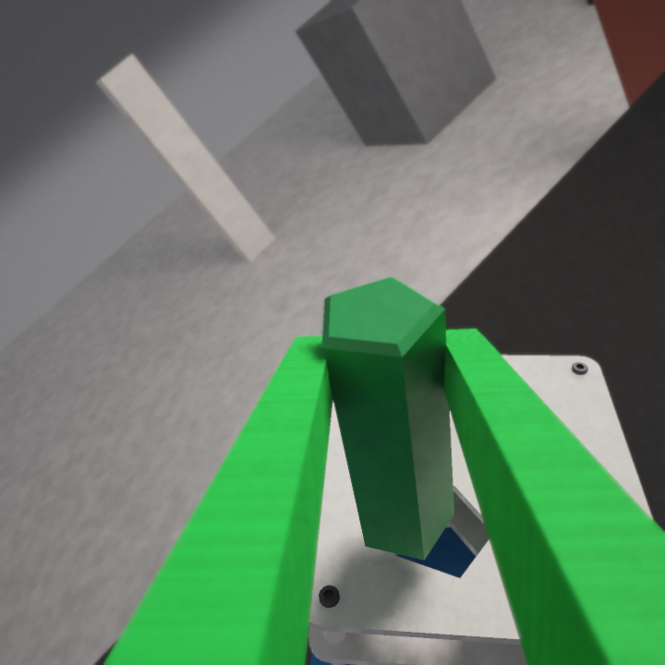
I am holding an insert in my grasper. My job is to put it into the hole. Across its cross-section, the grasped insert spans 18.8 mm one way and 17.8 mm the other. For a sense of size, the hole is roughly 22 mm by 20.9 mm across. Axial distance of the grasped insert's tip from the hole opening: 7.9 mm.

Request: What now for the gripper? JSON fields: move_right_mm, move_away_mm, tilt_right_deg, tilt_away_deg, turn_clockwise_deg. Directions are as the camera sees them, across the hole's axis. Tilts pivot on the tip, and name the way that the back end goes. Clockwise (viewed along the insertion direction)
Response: {"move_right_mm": 7.2, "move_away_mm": 4.1, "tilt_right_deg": 4, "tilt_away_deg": 0, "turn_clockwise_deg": 5}
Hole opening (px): [439, 528]
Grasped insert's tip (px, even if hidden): [404, 520]
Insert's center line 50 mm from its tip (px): [378, 330]
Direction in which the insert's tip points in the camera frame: [0.15, 0.77, 0.62]
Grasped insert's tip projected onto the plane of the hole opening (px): [404, 542]
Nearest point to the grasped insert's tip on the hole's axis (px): [441, 506]
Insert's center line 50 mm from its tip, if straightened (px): [404, 329]
